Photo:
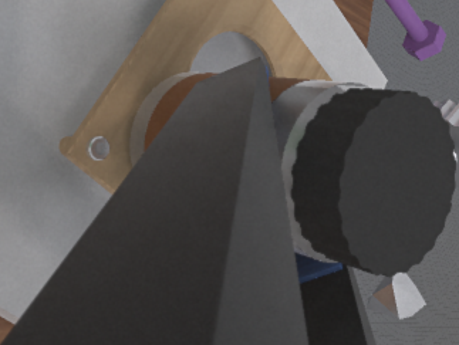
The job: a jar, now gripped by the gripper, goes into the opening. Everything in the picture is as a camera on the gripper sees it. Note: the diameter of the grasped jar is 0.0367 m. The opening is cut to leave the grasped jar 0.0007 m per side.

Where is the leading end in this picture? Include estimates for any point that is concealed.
(186, 139)

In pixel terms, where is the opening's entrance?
(239, 94)

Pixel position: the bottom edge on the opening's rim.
(237, 159)

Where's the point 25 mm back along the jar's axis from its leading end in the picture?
(245, 151)

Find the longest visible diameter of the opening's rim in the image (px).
128 px

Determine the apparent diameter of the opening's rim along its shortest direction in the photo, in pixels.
91 px

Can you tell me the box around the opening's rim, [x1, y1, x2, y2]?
[190, 31, 282, 159]

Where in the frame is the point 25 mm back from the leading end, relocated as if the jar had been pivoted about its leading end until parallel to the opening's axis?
(253, 143)

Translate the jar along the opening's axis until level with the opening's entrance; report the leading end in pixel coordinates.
(179, 139)

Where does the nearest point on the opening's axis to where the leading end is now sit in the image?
(247, 94)

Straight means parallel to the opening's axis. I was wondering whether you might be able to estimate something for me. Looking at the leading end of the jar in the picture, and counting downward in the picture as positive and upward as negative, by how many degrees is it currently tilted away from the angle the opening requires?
-4.3°

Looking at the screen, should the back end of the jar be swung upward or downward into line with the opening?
upward

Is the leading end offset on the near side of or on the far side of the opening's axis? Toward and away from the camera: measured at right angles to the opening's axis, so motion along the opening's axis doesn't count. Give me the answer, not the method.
Near side

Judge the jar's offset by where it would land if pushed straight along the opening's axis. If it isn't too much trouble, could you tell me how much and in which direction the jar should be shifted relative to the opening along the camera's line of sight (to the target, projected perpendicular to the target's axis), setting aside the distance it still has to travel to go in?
22.5 mm away from the camera

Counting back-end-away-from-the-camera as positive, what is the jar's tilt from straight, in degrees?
-5.9 degrees

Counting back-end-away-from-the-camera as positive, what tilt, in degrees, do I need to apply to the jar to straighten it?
5.9 degrees

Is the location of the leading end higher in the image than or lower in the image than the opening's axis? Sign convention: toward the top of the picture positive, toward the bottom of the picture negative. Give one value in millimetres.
-13.0

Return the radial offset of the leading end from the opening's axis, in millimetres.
26.0 mm
